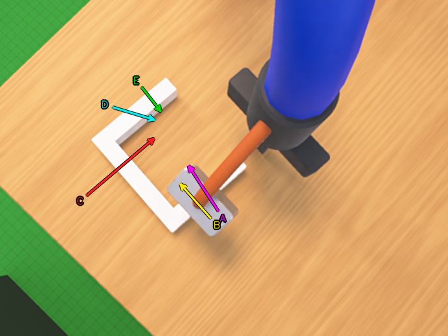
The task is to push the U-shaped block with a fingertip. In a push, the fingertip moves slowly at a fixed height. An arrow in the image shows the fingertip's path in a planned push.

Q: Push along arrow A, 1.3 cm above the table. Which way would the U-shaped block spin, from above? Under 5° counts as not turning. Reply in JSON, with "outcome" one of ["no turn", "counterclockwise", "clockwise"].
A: {"outcome": "counterclockwise"}
